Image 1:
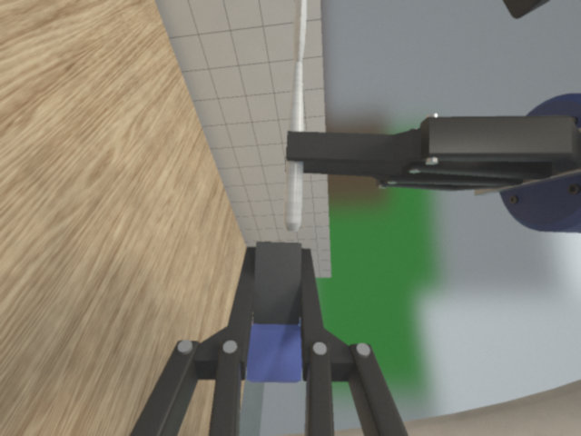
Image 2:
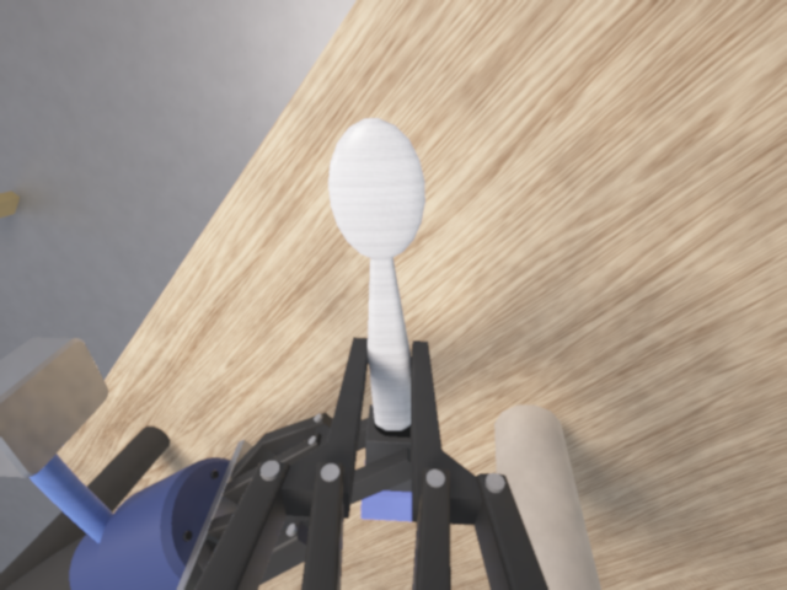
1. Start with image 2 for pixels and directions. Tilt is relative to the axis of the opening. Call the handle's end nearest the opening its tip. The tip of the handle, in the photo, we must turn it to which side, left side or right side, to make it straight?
left
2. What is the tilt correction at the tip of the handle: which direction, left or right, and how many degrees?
Left, 6°
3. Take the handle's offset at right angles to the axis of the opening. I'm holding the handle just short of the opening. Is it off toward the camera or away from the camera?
It's off toward the camera.
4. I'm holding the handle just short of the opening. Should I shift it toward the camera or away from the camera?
I should shift it away from the camera.
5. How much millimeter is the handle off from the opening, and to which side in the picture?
2.2 mm to the left
